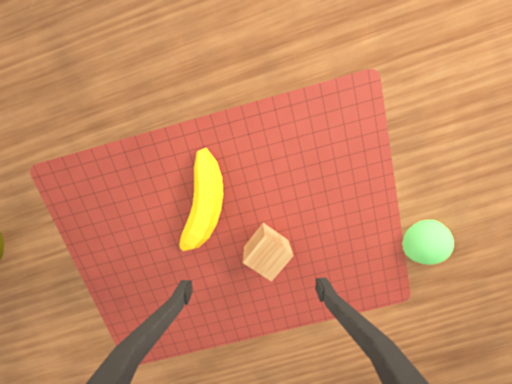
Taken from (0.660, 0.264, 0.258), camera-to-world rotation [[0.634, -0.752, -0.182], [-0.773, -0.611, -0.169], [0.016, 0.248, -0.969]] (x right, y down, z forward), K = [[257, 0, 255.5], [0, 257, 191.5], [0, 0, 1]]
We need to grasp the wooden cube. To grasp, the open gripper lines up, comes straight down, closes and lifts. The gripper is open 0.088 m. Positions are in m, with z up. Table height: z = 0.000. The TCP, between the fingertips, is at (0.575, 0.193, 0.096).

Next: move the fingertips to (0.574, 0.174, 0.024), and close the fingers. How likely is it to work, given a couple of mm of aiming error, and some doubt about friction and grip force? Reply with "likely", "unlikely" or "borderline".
likely

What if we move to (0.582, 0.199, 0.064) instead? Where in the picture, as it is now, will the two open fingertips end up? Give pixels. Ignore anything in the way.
(200, 252) and (306, 251)

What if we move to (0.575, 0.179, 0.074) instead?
(212, 278) and (321, 276)

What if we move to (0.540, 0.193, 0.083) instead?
(170, 305) and (281, 303)

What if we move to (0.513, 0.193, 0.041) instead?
(167, 295) and (258, 293)
